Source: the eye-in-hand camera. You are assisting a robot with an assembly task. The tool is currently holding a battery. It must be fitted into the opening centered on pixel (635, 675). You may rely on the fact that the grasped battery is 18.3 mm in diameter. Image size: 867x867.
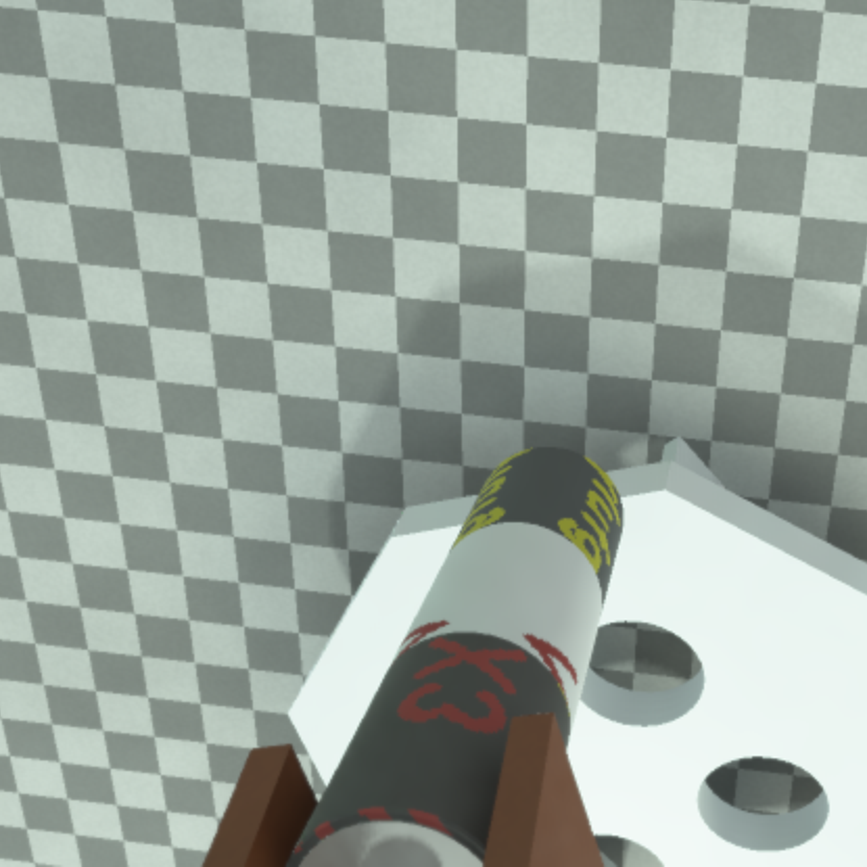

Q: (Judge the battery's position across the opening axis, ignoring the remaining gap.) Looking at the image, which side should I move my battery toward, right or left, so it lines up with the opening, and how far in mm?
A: Right, 16 mm
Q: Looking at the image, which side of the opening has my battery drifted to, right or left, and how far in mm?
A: Left, 16 mm
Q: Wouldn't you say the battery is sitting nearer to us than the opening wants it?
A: Yes
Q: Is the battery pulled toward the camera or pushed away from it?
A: pulled
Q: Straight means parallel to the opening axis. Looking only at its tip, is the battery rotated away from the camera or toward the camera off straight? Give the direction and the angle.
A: Away from the camera, 11°
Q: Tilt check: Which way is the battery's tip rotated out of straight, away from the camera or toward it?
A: The tip is rotated 11° away from the camera.
